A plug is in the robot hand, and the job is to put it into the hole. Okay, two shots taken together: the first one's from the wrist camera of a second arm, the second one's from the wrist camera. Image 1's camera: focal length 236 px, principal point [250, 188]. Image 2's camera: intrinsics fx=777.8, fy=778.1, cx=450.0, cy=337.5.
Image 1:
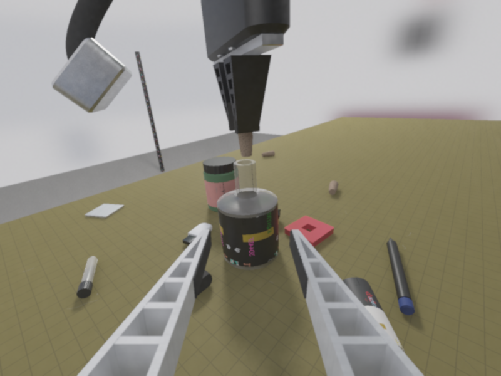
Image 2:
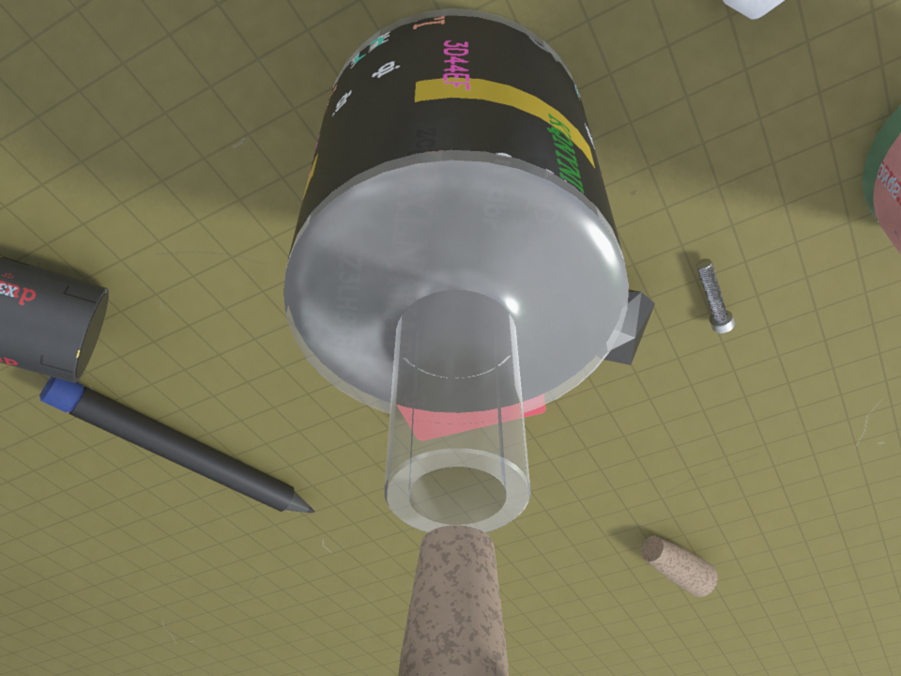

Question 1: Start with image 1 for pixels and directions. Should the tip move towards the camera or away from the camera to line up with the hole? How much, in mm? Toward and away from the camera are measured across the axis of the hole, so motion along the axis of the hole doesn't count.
0.8 mm towards
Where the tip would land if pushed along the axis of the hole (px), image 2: [457, 508]
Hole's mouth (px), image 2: [457, 496]
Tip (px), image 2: [457, 545]
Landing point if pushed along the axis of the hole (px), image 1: [247, 161]
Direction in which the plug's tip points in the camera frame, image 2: [0.03, -0.68, 0.73]
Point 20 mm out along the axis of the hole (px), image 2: [458, 636]
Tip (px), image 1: [246, 155]
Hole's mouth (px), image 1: [244, 162]
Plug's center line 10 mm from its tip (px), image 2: [455, 616]
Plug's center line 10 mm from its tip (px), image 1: [246, 144]
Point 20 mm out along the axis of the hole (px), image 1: [242, 140]
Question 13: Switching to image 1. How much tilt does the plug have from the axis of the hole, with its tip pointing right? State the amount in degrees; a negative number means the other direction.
-1
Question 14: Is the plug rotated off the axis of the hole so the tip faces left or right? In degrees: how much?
1 degree left
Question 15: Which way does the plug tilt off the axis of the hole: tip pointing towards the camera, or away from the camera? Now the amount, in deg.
2 degrees away
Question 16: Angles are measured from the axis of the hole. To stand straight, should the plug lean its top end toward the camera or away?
away
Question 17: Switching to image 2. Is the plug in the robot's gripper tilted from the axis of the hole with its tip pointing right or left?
Right
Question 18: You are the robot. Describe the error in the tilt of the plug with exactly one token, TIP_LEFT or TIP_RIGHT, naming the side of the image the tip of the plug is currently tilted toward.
TIP_RIGHT
